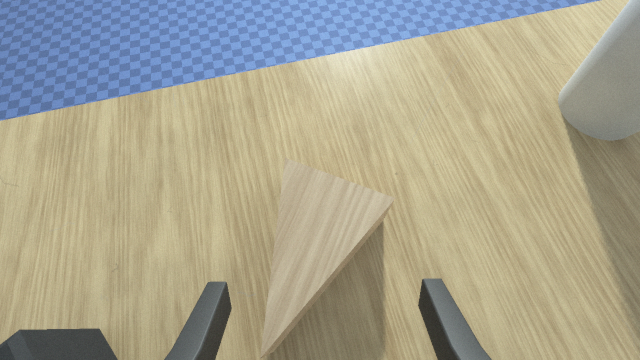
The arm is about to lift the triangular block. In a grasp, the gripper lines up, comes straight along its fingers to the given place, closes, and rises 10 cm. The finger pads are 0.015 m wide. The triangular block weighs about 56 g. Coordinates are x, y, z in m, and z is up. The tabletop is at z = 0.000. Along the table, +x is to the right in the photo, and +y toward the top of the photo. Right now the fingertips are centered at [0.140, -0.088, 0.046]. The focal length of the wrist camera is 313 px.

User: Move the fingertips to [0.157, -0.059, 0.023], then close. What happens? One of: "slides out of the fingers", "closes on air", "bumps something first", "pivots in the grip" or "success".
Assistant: bumps something first

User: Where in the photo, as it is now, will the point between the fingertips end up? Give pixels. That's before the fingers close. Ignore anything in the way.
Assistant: [358, 238]

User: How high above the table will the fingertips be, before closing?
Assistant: 0.023 m

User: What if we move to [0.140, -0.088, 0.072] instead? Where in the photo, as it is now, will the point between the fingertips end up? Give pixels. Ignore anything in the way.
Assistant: [325, 287]

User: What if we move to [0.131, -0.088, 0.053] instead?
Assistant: [303, 292]

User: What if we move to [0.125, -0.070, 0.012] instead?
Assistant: [297, 263]

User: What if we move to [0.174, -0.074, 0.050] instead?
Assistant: [408, 257]

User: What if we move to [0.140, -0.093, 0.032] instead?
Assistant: [324, 309]

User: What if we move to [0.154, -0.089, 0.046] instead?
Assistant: [360, 298]
